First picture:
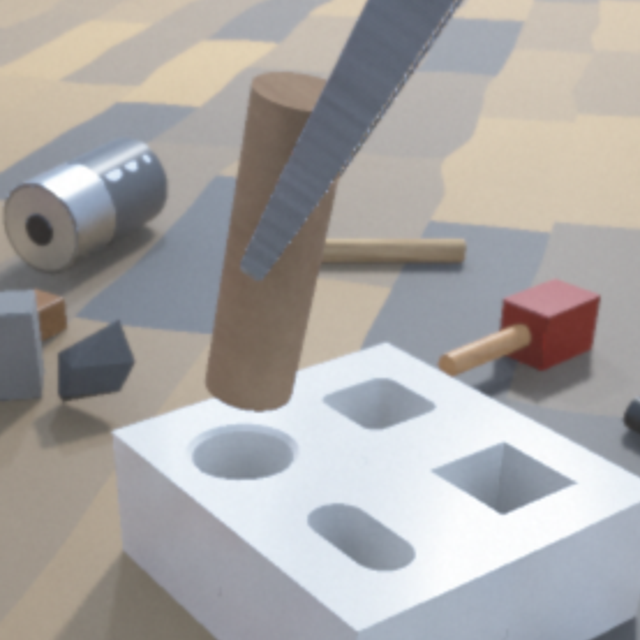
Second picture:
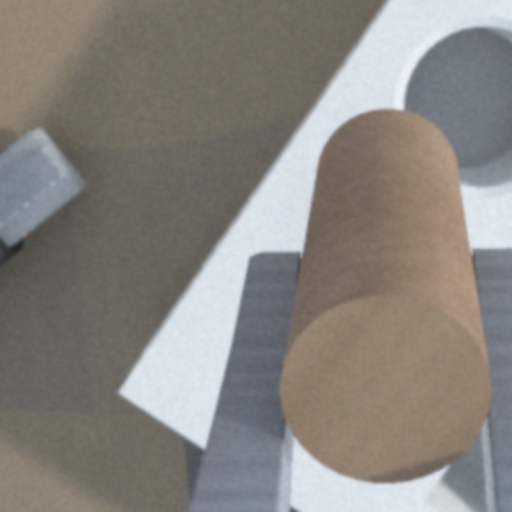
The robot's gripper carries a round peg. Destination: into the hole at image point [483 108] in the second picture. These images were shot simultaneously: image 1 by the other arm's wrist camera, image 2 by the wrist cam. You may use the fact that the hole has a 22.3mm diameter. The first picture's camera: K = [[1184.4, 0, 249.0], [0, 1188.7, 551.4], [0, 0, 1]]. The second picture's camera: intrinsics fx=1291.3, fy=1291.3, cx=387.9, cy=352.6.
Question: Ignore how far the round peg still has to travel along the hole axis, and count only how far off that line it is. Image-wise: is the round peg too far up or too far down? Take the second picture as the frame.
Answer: Too far down
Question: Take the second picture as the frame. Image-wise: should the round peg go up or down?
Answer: Up
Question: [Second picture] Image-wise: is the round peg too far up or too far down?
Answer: Too far down
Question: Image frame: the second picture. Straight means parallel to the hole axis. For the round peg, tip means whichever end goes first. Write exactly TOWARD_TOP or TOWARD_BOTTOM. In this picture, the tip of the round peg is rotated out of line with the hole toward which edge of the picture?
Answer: TOWARD_TOP
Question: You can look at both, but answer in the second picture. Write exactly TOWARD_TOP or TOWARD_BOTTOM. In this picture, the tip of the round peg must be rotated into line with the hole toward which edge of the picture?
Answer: TOWARD_BOTTOM
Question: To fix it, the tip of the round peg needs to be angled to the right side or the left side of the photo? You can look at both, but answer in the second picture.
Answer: It needs to be angled to the left side.
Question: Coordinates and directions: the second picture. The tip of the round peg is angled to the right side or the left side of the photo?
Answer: It is angled to the right side.
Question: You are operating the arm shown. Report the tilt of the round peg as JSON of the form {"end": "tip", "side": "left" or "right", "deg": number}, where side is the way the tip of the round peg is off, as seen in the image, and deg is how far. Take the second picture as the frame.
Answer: {"end": "tip", "side": "right", "deg": 2}
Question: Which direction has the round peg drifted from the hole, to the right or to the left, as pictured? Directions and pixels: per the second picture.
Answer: It has drifted to the left.
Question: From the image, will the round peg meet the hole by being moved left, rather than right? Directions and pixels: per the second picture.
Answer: No
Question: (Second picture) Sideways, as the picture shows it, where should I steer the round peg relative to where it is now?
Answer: Further right
